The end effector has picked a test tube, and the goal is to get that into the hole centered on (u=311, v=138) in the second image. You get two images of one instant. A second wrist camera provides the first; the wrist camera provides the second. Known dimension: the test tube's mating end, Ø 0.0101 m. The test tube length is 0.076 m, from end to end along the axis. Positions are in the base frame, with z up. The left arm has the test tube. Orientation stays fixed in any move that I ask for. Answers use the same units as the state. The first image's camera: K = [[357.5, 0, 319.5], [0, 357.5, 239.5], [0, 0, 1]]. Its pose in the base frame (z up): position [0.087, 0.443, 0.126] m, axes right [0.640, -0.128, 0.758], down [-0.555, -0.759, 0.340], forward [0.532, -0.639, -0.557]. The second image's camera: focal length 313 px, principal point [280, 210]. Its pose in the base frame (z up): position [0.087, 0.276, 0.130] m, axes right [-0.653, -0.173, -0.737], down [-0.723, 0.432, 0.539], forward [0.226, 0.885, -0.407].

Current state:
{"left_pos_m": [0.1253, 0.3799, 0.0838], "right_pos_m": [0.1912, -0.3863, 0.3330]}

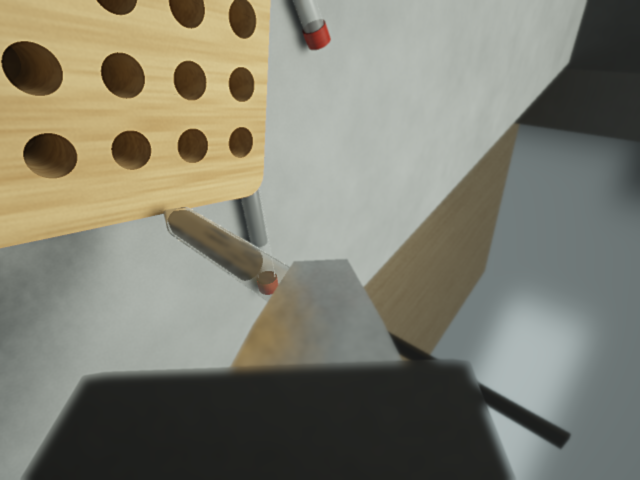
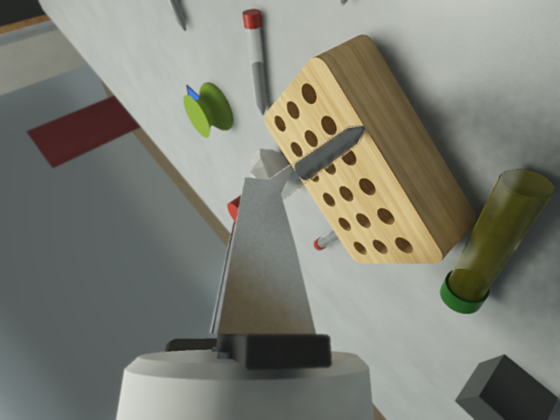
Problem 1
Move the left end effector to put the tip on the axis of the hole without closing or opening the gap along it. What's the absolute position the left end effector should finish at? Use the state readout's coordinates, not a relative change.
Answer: [0.1492, 0.4137, 0.0838]
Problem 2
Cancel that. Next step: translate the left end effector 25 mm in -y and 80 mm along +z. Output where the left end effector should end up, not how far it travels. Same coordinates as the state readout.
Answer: [0.1253, 0.3549, 0.1638]
